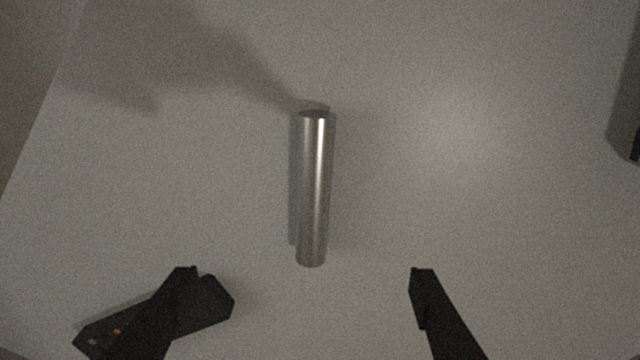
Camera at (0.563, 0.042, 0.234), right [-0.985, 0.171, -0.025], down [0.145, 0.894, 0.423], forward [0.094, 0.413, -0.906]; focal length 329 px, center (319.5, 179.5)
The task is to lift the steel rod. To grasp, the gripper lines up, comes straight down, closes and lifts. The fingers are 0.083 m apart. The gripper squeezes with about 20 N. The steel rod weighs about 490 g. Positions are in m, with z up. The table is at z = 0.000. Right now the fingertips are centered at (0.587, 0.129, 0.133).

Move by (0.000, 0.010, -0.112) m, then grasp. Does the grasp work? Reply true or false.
false

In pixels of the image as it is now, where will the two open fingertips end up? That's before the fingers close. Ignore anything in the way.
(260, 181) and (376, 181)

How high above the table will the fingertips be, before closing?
0.021 m
